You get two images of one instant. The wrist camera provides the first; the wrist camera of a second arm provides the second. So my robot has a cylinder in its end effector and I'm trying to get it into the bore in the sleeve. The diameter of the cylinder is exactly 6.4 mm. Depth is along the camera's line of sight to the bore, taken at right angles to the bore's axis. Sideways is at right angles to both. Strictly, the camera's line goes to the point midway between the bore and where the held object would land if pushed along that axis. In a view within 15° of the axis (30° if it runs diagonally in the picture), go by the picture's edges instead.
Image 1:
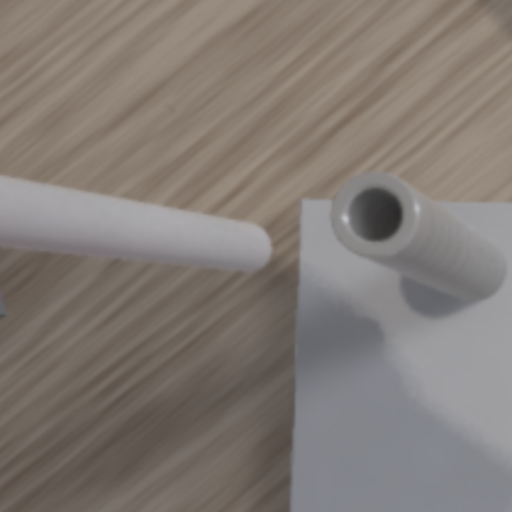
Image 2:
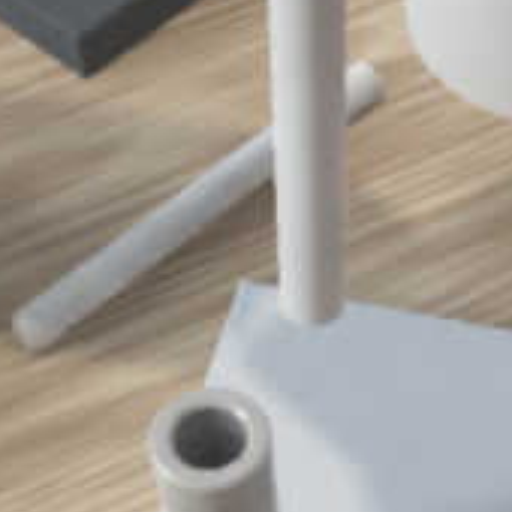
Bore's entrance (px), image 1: [373, 214]
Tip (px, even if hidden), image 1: [250, 247]
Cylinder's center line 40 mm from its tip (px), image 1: [12, 213]
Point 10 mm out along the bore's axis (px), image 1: [341, 196]
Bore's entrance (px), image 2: [210, 435]
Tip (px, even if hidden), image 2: [313, 309]
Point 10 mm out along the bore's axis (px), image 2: [201, 381]
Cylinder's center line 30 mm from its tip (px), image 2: [309, 62]
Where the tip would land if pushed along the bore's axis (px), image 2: [317, 391]
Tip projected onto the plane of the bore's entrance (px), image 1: [305, 267]
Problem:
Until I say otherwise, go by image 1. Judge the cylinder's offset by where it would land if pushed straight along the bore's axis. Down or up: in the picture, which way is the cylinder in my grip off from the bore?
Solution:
down
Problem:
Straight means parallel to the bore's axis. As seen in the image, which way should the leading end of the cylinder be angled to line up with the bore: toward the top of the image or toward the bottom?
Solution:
bottom
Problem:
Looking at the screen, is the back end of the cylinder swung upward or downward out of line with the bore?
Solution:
downward
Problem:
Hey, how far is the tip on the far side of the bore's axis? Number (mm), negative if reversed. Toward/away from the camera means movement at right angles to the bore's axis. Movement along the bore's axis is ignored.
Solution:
5.7
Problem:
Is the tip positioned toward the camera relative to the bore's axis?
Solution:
No
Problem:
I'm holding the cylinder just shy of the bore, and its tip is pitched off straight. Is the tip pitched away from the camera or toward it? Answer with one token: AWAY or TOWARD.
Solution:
AWAY
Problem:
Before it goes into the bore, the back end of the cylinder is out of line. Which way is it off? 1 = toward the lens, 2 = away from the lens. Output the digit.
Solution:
1
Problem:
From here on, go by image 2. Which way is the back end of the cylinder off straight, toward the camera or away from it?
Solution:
Away from the camera, by 7°.
